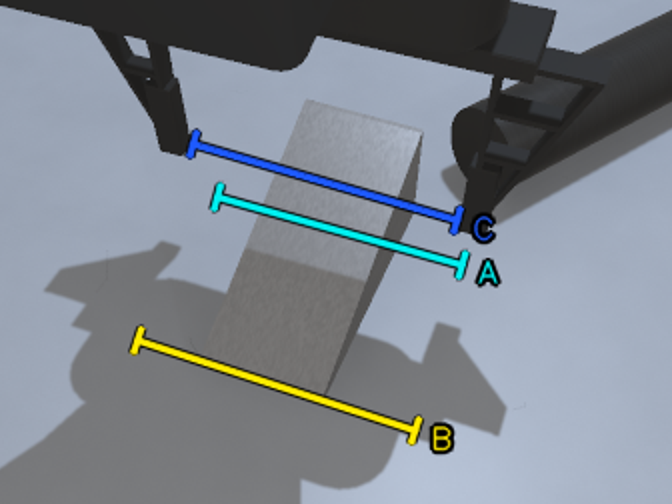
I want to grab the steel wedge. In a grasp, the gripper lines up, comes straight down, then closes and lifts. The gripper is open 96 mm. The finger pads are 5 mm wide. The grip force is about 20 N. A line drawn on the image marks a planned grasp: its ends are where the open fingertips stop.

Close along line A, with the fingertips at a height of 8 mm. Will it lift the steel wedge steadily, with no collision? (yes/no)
yes
